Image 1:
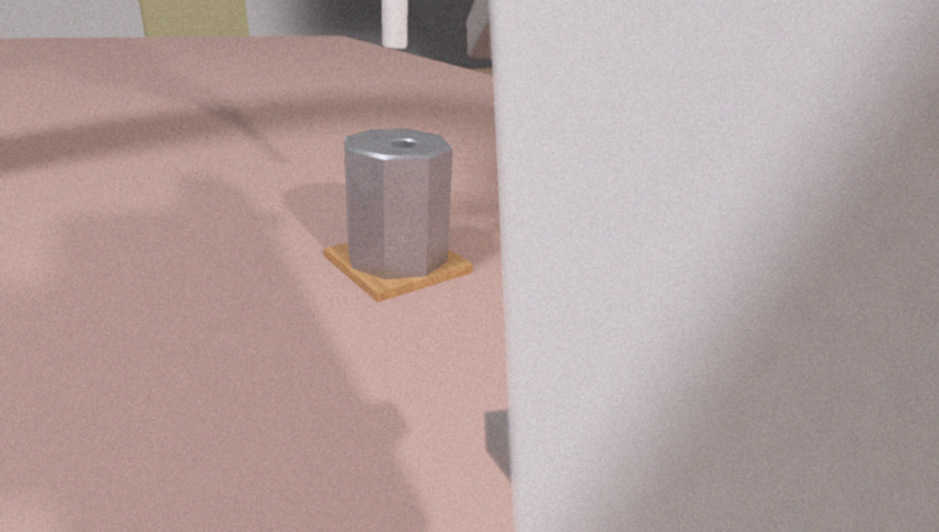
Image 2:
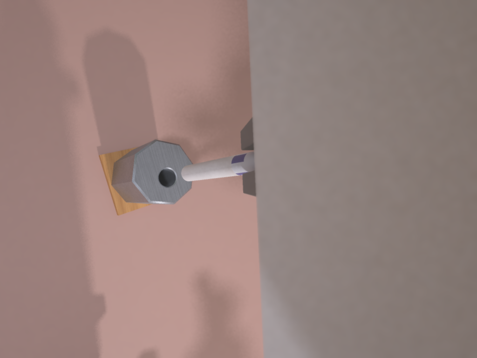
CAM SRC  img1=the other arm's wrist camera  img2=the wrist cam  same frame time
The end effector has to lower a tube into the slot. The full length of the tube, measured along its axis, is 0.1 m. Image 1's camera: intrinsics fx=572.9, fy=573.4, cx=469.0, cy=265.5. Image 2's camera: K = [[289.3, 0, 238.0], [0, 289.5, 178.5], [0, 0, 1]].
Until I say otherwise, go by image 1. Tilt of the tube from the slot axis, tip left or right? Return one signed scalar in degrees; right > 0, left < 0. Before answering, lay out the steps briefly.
Tip at [394, 46]
10 mm back along its center line: [394, 18]
If it were straight, that would be at [394, 18]
The difference has a component of 0.0 px left
At about 2.72 px/mm, that's 0.0 / 2.72 = 0.0 mm
Its rear end leans asin(0.0 / 10) = 0° that way
=> 0

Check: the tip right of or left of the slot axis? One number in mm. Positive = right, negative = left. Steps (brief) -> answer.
Tip at [394, 46], slot at [403, 143]
Gap along the axis ≈ 37.2 mm
Pushed straight in, it lands at [394, 143]
Its miss has a component of 9.1 px left
Scale that way ≈ 2.46 px/mm
Offset = 9.1 / 2.46 = 3.7 mm
=> -3.7
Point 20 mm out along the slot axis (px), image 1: [404, 93]
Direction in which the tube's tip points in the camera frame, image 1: [-0.06, 0.89, 0.45]
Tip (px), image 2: [187, 173]
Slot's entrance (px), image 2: [167, 177]
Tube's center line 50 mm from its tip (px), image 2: [240, 164]
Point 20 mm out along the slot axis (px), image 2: [180, 175]
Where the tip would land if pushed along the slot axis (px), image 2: [162, 177]

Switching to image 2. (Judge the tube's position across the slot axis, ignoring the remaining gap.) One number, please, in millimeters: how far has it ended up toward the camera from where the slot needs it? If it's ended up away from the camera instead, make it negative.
+3.8 mm

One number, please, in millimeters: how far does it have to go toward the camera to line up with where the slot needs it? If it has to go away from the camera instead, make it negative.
-3.8 mm
